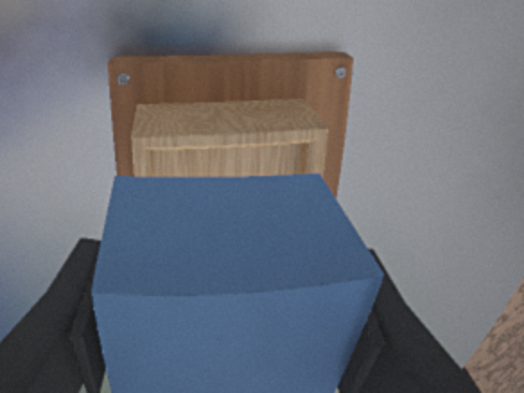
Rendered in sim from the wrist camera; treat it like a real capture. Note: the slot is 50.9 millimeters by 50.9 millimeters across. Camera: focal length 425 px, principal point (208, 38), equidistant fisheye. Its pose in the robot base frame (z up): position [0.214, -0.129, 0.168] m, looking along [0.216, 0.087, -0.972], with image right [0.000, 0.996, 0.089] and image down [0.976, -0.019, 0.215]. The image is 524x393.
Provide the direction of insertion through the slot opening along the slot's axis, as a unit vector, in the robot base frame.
[0.00, 0.00, -1.00]
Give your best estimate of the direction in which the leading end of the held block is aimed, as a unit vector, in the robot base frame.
[0.00, 0.00, -1.00]
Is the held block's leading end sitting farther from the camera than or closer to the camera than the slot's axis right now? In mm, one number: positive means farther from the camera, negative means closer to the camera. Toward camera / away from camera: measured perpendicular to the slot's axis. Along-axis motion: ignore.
-18.8
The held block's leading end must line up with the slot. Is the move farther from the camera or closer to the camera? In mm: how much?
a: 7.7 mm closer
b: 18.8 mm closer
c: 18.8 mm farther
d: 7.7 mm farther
c
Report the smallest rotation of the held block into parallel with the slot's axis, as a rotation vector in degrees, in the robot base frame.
[0, 0, 0]
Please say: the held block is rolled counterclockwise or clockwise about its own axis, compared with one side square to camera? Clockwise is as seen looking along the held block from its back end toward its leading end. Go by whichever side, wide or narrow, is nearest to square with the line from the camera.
Clockwise
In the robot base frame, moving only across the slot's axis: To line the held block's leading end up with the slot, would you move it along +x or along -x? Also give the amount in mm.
+x, 17.5 mm
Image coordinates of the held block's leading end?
(214, 254)
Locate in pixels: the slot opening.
(230, 215)
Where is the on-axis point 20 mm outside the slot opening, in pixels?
(239, 253)
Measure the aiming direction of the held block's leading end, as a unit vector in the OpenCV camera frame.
[-0.09, -0.22, 0.97]
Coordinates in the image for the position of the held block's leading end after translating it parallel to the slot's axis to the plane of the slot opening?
(202, 173)
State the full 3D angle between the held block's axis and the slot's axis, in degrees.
0 deg
